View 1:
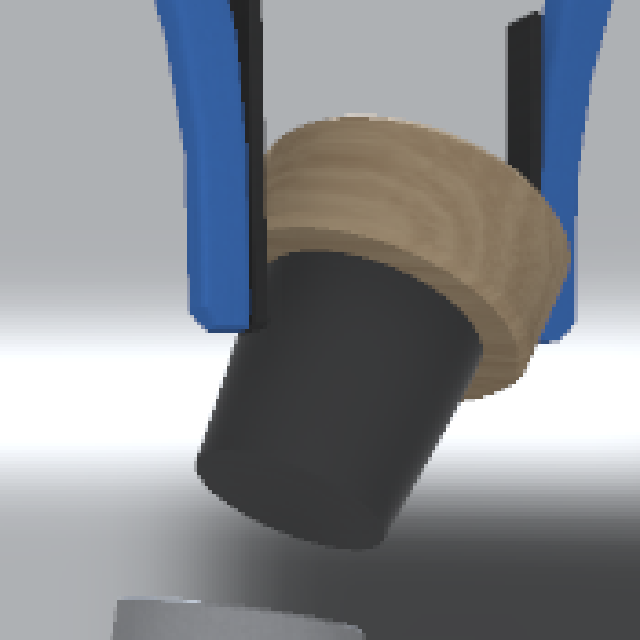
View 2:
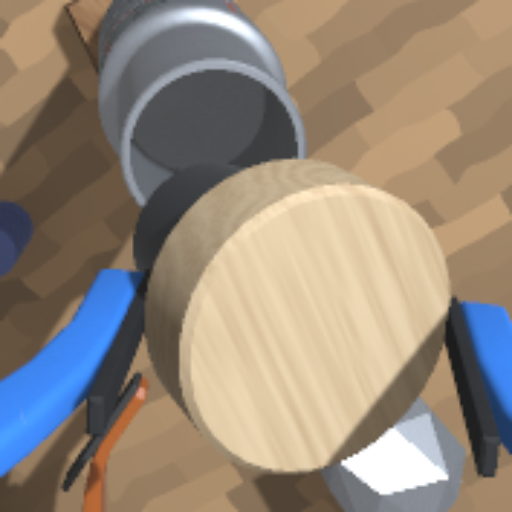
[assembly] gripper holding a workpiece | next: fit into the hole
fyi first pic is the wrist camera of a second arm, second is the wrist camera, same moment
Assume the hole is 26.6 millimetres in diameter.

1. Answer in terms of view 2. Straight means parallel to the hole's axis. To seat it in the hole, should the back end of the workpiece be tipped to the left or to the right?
left

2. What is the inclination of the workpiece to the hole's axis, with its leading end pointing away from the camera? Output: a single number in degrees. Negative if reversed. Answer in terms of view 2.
-6

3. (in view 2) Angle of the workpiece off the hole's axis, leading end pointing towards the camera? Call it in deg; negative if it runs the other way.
6

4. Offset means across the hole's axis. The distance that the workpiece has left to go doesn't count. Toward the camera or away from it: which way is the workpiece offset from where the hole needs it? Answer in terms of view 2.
Away

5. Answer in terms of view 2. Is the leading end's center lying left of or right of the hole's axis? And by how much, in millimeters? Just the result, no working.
5 mm left

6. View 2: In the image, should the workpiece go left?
No

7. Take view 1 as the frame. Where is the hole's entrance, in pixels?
[239, 614]

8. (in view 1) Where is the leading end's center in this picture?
[288, 502]

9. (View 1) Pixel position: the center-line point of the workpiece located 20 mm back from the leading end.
[357, 344]

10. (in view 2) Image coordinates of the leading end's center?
[205, 236]

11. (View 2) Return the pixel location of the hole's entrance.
[214, 152]

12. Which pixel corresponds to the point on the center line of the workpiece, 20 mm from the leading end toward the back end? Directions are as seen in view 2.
[265, 286]

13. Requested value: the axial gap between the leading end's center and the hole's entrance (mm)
13

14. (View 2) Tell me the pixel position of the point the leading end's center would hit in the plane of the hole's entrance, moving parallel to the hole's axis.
[198, 210]

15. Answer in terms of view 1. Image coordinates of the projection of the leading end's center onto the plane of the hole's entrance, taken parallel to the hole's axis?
[272, 613]
